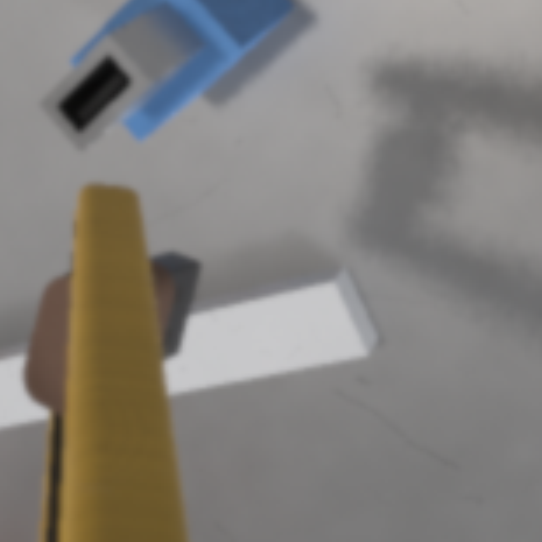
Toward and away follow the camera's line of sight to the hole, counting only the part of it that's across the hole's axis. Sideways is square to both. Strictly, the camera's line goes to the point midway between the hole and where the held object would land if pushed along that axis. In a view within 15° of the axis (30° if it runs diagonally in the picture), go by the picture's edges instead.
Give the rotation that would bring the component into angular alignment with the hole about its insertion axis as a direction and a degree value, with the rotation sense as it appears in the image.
clockwise 36 deg
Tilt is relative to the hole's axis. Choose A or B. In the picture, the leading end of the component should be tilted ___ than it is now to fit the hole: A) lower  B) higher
B
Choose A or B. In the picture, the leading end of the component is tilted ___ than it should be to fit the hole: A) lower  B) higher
A
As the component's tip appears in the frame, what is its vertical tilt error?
Tip tilted down
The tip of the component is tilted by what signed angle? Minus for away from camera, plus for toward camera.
-15°
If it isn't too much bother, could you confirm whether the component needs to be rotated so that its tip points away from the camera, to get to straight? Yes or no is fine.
No
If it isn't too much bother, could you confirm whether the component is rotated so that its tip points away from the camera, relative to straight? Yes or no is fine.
Yes
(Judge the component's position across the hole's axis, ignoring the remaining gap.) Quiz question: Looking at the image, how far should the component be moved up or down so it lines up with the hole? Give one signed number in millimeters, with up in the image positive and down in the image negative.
+27.1 mm
